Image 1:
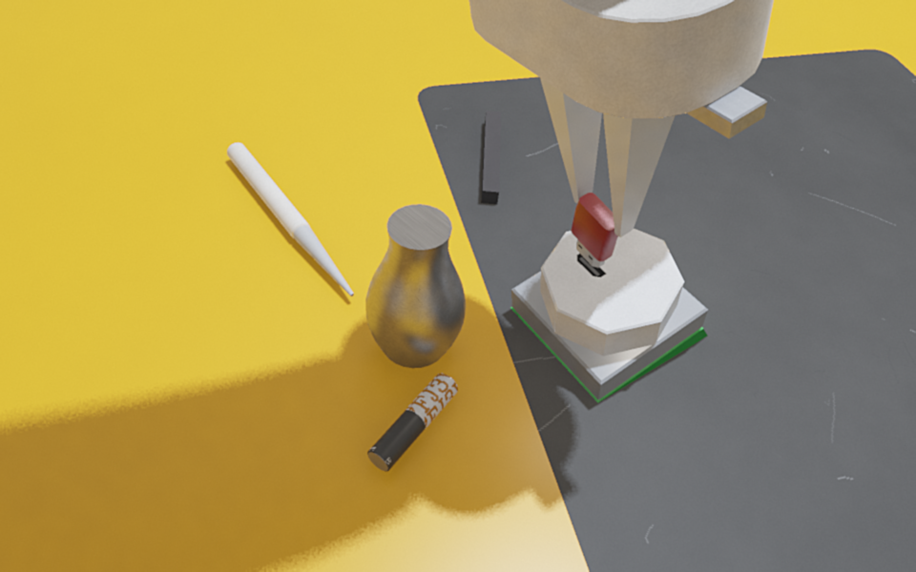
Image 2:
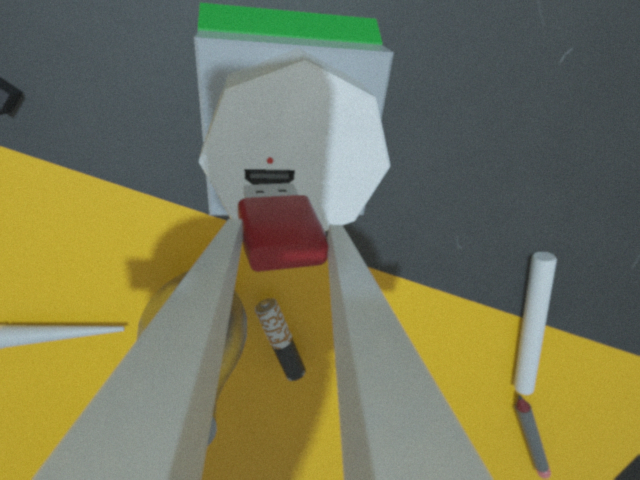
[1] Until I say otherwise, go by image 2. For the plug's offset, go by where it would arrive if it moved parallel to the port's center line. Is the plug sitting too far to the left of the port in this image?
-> Yes
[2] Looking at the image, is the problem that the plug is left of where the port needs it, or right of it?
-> It's left of it.
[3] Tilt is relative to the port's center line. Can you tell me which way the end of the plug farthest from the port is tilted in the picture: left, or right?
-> Right
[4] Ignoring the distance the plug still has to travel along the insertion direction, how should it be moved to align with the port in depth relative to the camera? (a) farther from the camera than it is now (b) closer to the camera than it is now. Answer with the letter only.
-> b
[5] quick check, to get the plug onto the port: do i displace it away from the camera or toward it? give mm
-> toward the camera, 1 mm
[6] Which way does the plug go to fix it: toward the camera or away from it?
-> Toward the camera, 1 mm.
